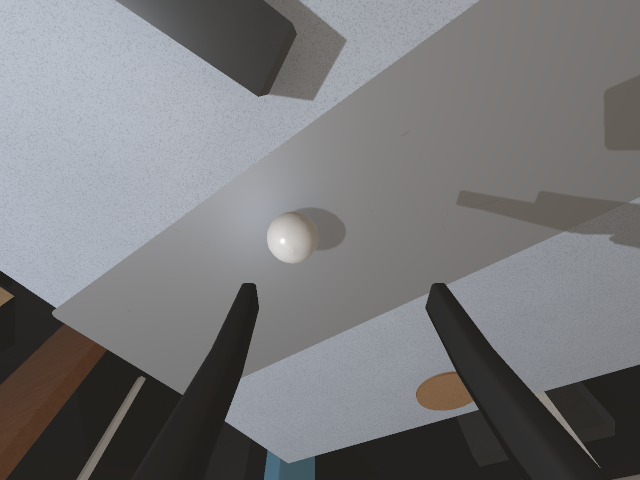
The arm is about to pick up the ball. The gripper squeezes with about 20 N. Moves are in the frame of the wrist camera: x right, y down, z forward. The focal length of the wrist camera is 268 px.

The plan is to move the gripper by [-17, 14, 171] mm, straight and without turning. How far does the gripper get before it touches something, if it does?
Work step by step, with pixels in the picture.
Path of the gripper's tip: [343, 297] to [311, 274]
Height above the table: 171 mm to 30 mm
Nothing is in the way.
Answer: All the way

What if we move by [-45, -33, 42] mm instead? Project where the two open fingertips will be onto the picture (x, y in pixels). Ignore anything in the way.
[188, 214] and [308, 215]

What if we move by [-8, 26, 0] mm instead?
[234, 371] and [405, 370]
